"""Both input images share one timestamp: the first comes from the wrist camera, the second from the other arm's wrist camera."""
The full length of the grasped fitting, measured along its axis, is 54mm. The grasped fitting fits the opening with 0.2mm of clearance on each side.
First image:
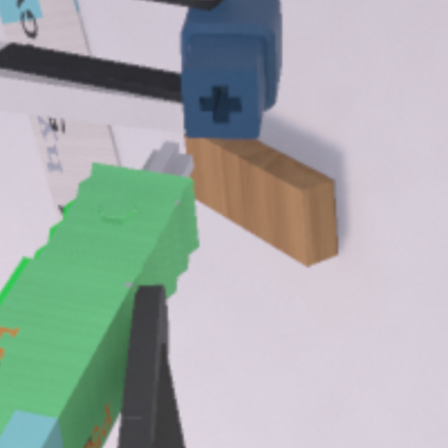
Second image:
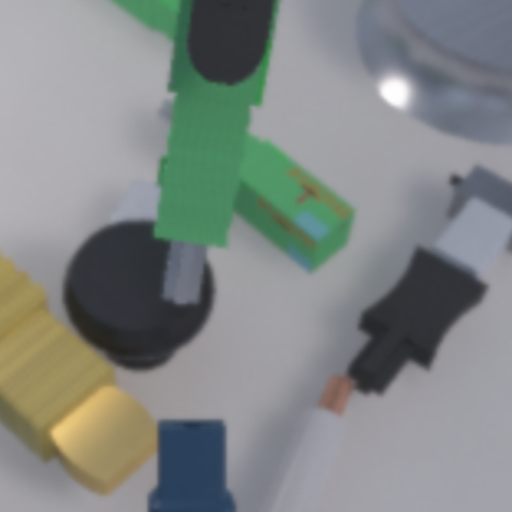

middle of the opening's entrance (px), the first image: (220, 104)
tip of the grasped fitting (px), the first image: (174, 157)
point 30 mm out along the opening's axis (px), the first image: (193, 223)
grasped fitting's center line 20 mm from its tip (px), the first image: (111, 266)
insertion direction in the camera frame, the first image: [0.06, -0.57, 0.82]
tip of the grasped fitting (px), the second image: (180, 299)
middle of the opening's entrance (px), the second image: (191, 424)
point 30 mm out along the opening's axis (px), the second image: (193, 211)
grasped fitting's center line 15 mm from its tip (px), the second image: (198, 189)
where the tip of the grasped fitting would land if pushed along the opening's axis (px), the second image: (179, 428)
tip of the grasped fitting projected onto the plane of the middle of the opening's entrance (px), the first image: (192, 91)
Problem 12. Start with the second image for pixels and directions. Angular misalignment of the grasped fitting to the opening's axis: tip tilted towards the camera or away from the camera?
away
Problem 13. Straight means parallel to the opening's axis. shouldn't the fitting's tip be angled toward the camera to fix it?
yes
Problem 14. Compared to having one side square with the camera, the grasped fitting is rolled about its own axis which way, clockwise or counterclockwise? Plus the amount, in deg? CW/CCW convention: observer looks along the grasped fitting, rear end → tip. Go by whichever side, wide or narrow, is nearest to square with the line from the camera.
Hard to tell from this view: somewhere between 17° clockwise and 27° counterclockwise. I'd look again from closer, or from another side.
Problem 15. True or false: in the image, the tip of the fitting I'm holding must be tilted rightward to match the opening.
True
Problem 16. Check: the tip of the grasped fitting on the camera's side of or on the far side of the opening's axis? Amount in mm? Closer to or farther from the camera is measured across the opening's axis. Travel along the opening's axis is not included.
4 mm to the camera's side
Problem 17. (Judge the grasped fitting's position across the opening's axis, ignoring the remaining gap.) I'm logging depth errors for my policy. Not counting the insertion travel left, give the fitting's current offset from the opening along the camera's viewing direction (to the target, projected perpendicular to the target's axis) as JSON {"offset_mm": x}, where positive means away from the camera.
{"offset_mm": -4}
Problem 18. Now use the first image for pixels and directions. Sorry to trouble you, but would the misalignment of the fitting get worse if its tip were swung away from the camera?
No
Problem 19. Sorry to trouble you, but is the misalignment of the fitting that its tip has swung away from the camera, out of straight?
No
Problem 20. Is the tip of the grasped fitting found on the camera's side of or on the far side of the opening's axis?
camera's side
